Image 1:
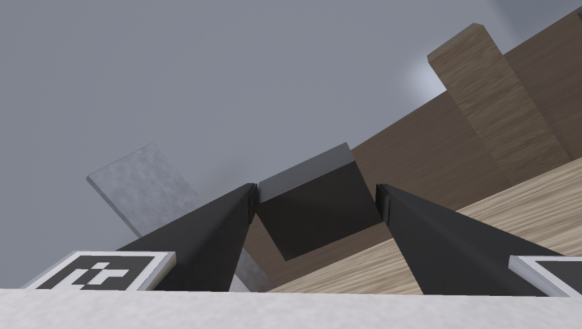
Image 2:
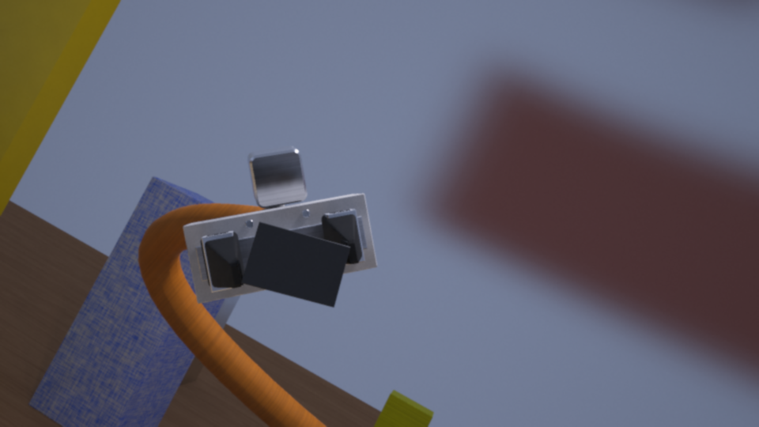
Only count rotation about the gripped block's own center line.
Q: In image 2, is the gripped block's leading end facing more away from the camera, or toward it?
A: toward
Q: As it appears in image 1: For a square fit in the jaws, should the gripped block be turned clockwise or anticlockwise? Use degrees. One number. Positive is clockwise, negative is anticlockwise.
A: +26.5
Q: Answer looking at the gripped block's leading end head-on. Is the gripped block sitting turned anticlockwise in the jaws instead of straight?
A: no
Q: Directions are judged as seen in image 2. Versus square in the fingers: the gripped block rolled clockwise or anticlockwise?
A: clockwise
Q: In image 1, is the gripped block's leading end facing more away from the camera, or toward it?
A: away
